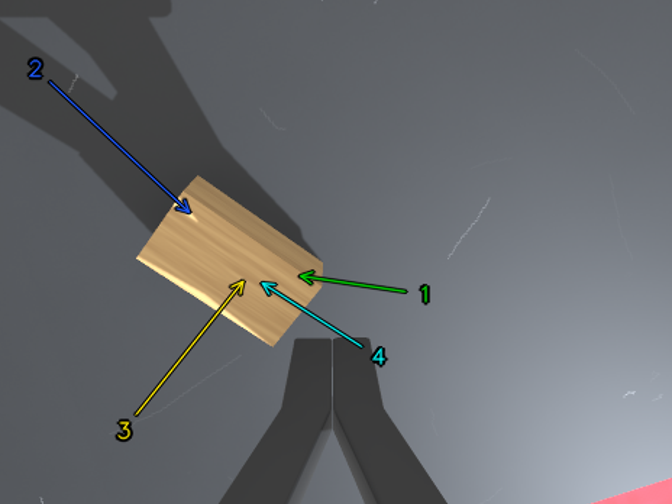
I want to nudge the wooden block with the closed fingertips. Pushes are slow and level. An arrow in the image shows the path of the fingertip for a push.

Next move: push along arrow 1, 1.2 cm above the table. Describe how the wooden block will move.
It slides along with almost no turn.
